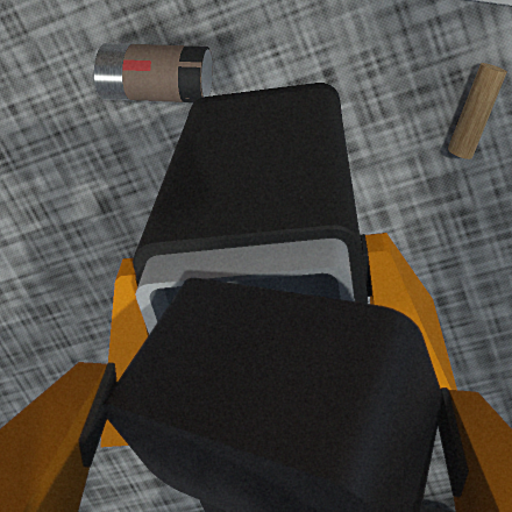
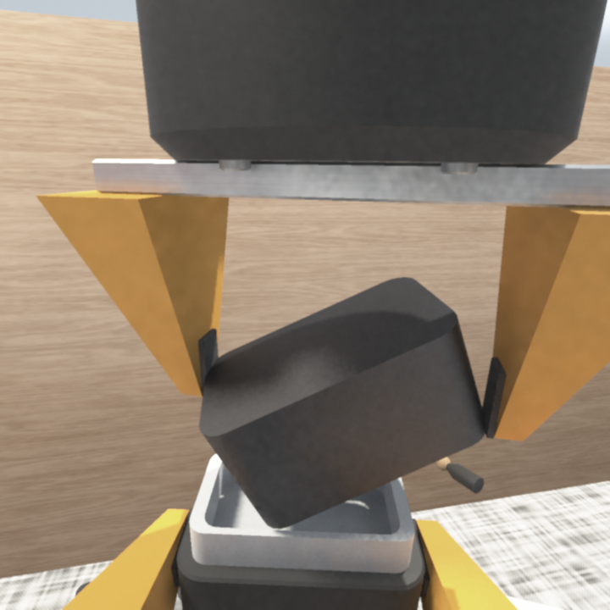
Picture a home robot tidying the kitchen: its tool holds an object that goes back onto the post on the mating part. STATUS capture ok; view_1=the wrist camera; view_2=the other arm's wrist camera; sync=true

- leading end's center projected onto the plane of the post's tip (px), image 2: [356, 476]
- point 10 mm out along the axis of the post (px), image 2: [304, 456]
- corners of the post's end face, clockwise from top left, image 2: [213, 450], [395, 458], [418, 542], [184, 532]
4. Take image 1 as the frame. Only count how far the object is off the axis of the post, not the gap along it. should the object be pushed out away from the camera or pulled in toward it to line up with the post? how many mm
pushed out away from the camera, 7.6 mm
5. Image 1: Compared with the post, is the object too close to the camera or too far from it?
Too close
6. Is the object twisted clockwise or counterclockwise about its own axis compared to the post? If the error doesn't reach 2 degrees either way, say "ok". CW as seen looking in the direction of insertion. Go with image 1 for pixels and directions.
counterclockwise
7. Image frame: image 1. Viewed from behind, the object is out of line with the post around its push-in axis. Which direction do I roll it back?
Clockwise
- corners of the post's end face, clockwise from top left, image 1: [131, 285], [349, 265], [359, 346], [159, 362]
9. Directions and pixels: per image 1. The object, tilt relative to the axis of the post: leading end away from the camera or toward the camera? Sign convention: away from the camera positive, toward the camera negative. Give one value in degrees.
-12
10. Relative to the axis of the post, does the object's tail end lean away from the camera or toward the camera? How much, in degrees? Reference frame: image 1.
away, 12 degrees
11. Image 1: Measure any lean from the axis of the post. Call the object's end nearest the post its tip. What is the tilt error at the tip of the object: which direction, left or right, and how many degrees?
Right, 22°
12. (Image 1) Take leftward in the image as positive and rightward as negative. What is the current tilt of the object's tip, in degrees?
-22°
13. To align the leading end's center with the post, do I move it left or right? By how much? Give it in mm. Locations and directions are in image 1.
left, 12.1 mm
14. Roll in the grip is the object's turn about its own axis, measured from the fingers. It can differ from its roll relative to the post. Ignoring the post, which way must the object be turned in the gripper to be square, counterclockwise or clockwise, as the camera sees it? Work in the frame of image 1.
It must be turned clockwise in the gripper.
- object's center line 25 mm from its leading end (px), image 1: [248, 466]
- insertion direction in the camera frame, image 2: [-0.03, 0.94, 0.34]
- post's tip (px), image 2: [303, 490]
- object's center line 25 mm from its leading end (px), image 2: [322, 357]
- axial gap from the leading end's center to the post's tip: 11.6 mm
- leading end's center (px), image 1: [303, 338]
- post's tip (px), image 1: [248, 316]
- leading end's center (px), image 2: [360, 438]
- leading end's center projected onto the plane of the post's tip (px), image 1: [303, 294]
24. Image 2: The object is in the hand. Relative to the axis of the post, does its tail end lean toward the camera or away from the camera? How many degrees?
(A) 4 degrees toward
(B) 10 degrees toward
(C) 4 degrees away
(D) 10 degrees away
B
